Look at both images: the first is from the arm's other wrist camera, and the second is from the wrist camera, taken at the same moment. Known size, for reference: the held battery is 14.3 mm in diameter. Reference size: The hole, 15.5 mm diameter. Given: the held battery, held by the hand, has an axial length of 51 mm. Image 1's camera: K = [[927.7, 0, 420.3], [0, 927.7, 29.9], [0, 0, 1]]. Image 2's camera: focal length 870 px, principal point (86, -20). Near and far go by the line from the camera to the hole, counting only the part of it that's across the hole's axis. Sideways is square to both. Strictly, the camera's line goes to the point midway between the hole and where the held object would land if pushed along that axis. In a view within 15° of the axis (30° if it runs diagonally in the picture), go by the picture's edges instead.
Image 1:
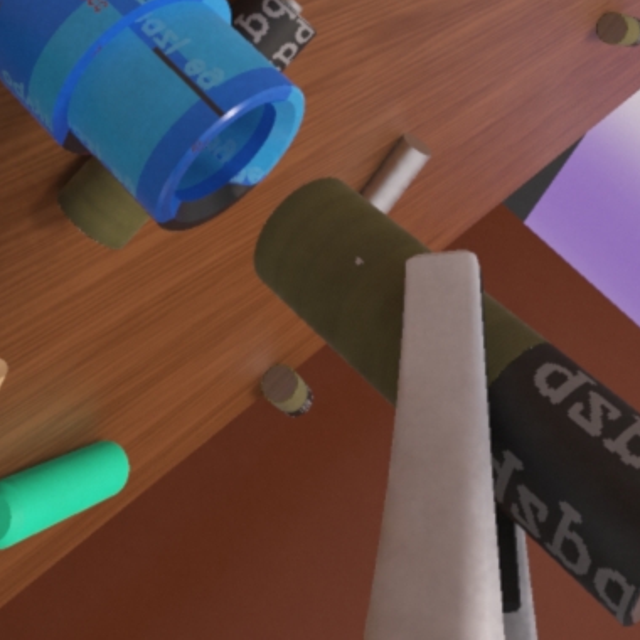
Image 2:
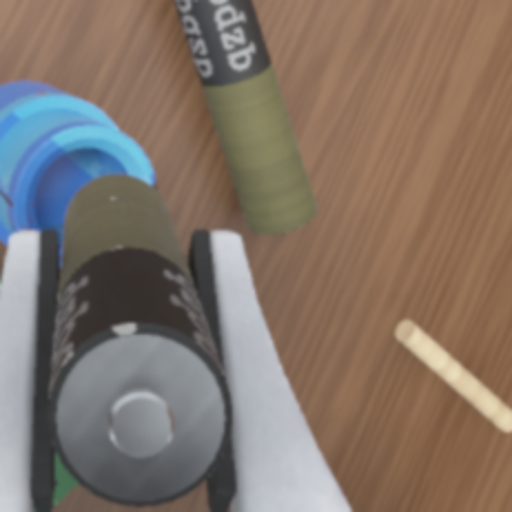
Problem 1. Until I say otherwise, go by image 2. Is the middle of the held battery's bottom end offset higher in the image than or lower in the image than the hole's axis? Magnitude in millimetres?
Lower, 0.2 mm
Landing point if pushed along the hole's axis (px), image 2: (88, 203)
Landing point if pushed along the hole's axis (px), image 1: (235, 162)
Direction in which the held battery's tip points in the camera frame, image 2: [0.00, -0.01, 1.00]
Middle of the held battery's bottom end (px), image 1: (302, 230)
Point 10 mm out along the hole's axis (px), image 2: (112, 221)
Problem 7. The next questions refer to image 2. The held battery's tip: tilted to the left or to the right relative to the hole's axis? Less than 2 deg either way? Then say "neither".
Right
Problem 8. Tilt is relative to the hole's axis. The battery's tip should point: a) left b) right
a
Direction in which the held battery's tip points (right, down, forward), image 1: [-0.70, -0.41, 0.59]
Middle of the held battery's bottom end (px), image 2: (117, 225)
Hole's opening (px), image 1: (236, 161)
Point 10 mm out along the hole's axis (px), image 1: (293, 218)
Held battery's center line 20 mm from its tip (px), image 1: (425, 335)
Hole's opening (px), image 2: (88, 202)
